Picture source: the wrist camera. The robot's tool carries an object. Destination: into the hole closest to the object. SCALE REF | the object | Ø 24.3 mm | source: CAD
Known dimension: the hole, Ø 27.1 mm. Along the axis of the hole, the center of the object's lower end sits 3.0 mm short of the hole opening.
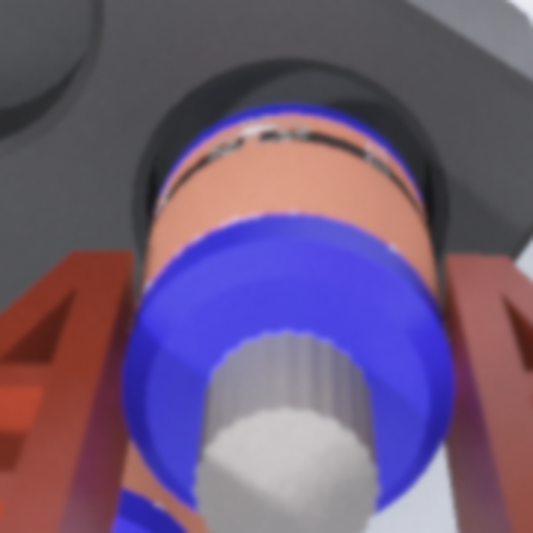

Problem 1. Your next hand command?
It's lined up and straight, so guide it straight in.
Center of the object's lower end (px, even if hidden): (290, 226)
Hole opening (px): (290, 214)
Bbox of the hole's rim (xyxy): [146, 72, 435, 346]
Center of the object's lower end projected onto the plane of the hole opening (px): (290, 214)
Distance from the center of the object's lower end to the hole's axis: 0 mm
